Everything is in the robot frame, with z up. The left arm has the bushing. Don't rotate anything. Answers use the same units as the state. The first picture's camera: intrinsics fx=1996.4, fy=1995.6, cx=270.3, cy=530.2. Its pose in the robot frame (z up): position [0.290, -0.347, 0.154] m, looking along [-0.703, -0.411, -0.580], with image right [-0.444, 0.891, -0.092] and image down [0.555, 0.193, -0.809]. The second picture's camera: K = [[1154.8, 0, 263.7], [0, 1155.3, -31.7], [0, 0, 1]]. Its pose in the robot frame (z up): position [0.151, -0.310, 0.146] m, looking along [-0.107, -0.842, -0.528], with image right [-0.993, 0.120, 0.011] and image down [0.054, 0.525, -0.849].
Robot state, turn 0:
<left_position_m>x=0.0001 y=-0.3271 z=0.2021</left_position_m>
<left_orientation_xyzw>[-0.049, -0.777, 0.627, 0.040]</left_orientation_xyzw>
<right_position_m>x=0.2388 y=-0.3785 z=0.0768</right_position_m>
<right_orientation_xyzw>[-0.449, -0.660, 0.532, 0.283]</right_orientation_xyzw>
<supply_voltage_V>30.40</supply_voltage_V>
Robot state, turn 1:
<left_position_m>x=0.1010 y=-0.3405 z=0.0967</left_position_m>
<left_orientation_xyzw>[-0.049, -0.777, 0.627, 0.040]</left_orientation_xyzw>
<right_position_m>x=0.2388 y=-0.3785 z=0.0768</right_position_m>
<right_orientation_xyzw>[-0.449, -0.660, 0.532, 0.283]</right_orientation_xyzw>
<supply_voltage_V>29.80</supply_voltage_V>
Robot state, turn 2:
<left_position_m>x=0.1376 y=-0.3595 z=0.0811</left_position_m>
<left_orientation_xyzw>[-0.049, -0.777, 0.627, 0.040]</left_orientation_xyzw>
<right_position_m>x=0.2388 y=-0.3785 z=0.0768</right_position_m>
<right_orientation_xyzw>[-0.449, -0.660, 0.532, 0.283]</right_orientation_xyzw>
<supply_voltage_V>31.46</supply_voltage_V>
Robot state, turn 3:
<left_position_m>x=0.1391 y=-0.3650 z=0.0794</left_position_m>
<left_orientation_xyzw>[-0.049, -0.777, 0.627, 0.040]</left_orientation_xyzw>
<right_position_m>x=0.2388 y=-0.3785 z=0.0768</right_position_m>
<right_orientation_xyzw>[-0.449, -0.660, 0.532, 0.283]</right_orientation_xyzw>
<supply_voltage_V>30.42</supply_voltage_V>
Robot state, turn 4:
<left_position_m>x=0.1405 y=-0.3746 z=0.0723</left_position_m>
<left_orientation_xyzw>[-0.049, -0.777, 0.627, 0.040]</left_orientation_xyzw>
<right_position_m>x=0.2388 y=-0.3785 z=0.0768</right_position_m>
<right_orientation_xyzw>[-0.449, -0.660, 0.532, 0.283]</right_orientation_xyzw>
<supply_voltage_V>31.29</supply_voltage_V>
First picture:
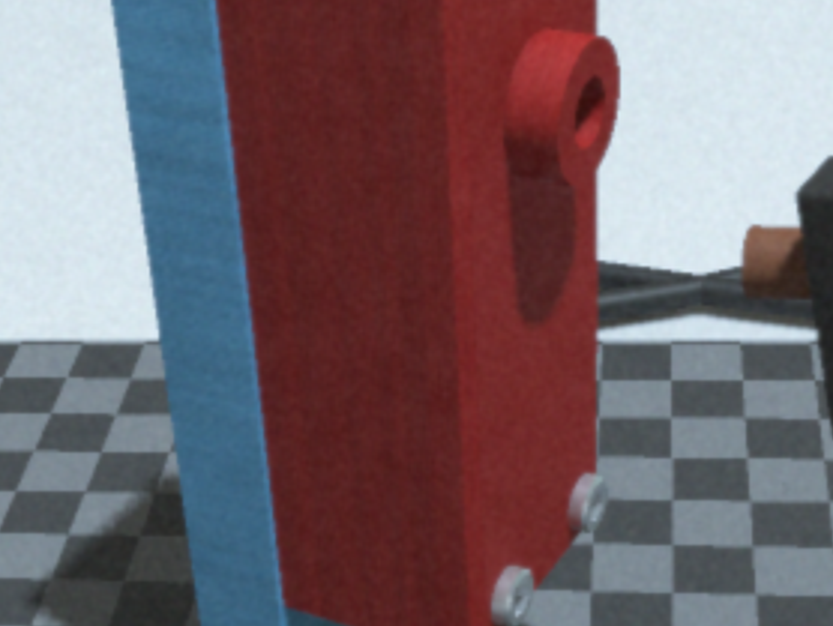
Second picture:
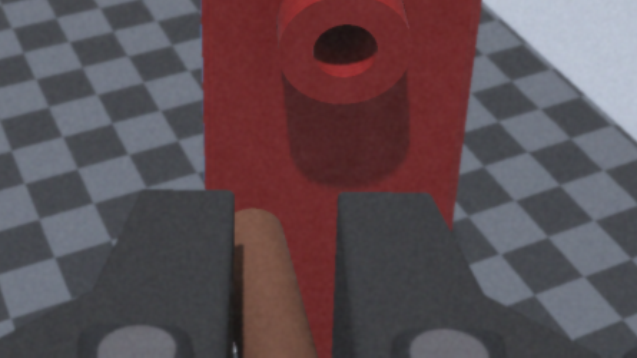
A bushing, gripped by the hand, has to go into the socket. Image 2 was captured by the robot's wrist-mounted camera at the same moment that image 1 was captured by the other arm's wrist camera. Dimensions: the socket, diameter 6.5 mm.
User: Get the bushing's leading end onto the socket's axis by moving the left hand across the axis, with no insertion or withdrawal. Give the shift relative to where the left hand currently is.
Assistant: x=-0.0098 y=0.0009 z=0.0063

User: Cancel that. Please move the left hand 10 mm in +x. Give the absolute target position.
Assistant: x=0.1505 y=-0.3746 z=0.0723
